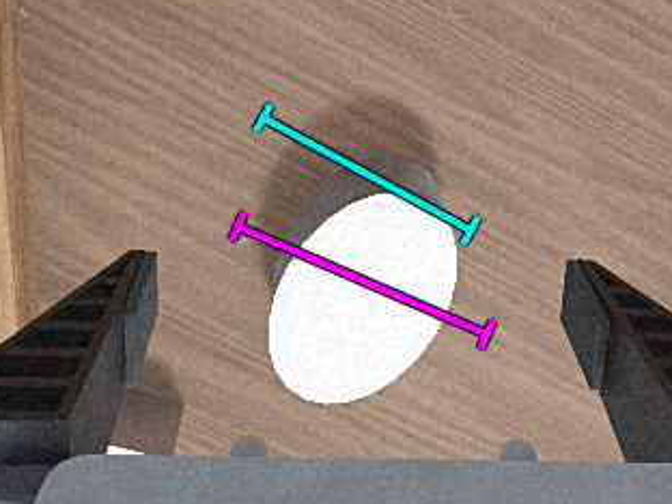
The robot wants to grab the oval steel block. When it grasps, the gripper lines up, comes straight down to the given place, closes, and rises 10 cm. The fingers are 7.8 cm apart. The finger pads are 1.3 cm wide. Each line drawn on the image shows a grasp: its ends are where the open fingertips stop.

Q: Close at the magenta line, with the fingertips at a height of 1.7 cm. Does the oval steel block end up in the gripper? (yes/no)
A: yes
